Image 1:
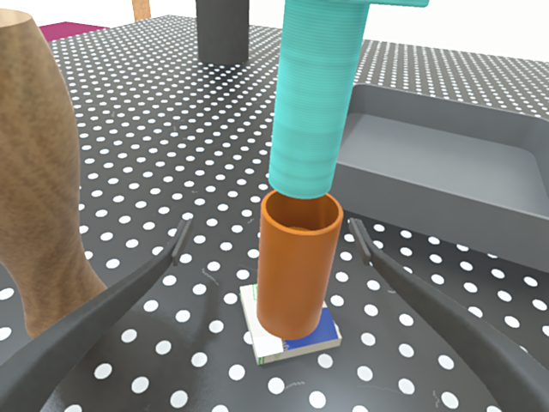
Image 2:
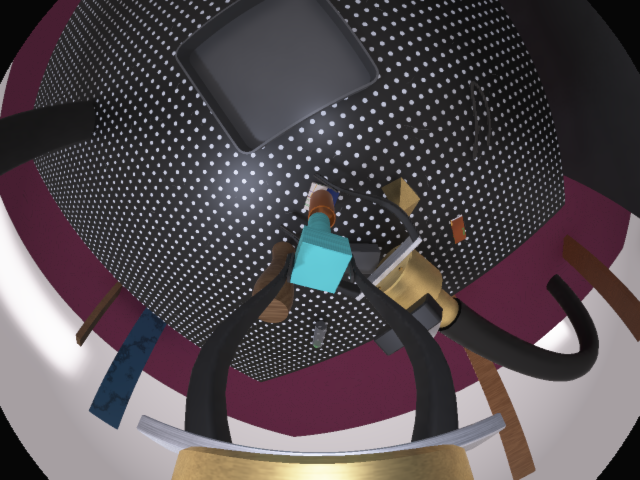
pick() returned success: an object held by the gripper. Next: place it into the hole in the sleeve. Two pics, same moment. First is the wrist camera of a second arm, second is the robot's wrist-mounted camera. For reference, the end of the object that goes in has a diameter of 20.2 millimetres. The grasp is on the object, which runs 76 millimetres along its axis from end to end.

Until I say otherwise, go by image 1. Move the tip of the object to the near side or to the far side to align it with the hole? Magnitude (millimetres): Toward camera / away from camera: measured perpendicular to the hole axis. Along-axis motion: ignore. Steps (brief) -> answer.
Image 1: tip at (299, 180), hole at (302, 207)
Image 2: tip at (318, 222), hole at (321, 218)
Let g be the gap along the axis, d the offset away from image 1's camera, and s the offset to the right in image 1
s ≈ -1.9 mm
In image 1 it looks 8.3 mm out along the axis: 0.81 g + 0.59 d + 0.01 s = 8.3
In image 2 it looks 3.5 mm out along the axis: 0.4 g - 0.63 d - 0.67 s = 3.5
Solving: g = 8.8 mm, d = 2.0 mm
=> near side, 2.0 mm

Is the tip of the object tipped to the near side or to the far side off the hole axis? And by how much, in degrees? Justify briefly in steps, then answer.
Tip at (299, 180)
30 mm back along its center line: (314, 86)
If it were straight, that would be at (311, 86)
The difference has a component of 0.3 px to the far side
At about 1.15 px/mm, that's 0.3 / 1.15 = 0.3 mm
Its back end leans asin(0.3 / 30) = 1° that way, so its tip points to the near side
=> near side, 1 deg

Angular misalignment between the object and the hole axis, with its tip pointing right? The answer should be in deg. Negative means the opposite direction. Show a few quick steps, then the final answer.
Tip at (299, 180)
30 mm back along its center line: (314, 86)
If it were straight, that would be at (311, 86)
The difference has a component of 2.7 px right
At about 3.72 px/mm, that's 2.7 / 3.72 = 0.7 mm
Its back end leans asin(0.7 / 30) = 1° that way, so its tip points left
=> -1
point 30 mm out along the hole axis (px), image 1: (313, 121)
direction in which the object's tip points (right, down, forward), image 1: [-0.09, 0.81, 0.58]
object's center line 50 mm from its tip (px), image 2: (319, 249)
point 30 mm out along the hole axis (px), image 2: (322, 232)
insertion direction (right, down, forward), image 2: [-0.01, -0.51, 0.86]
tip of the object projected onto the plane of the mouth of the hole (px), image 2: (318, 218)
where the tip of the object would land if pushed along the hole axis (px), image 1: (296, 202)
